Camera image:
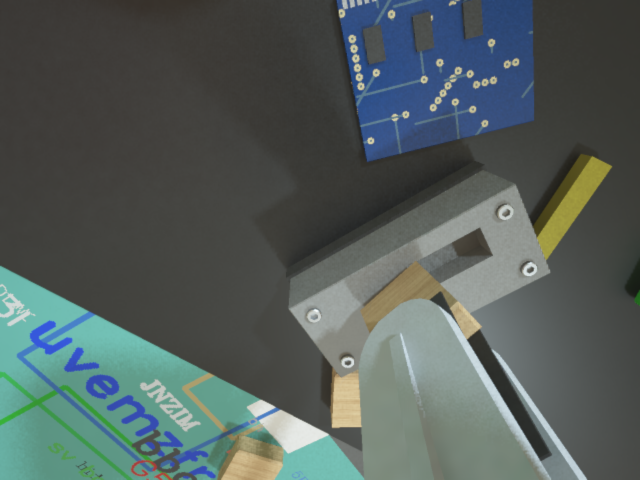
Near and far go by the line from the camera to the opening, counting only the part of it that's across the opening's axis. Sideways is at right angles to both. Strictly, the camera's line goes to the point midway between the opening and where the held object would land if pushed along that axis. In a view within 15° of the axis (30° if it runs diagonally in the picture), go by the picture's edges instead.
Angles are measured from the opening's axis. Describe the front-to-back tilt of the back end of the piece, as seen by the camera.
Leaning toward the camera
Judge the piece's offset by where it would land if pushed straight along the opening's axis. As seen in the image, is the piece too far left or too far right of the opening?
Too far left
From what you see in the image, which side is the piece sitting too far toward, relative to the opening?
The left
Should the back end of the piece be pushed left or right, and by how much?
Left, 6°
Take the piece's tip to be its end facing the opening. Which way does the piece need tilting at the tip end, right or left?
Right
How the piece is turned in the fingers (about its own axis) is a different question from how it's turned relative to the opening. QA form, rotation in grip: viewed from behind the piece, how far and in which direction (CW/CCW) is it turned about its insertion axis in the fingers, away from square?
6° CW
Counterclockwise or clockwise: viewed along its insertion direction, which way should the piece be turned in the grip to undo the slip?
It should be turned counterclockwise in the grip.
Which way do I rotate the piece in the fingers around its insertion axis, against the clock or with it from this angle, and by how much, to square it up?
Against the clock, 6°
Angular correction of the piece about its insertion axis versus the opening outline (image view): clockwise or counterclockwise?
clockwise
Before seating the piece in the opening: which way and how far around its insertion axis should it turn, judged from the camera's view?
clockwise 12°
